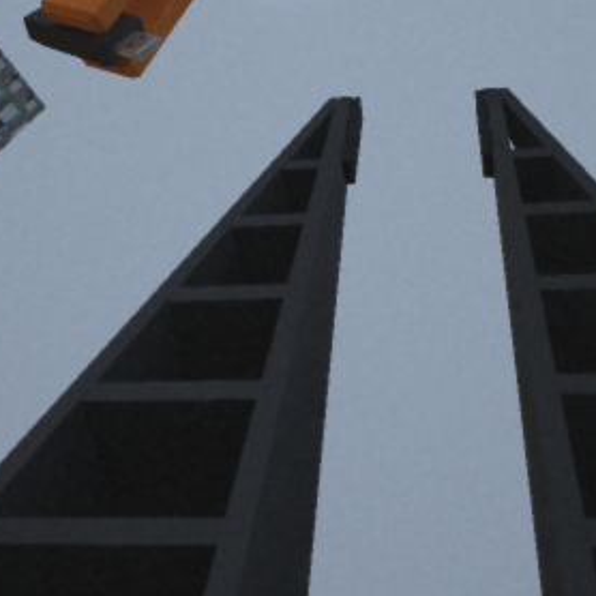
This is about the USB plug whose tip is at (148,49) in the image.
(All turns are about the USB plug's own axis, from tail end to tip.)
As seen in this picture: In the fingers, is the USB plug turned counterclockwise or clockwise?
clockwise
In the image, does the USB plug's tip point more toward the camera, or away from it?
toward
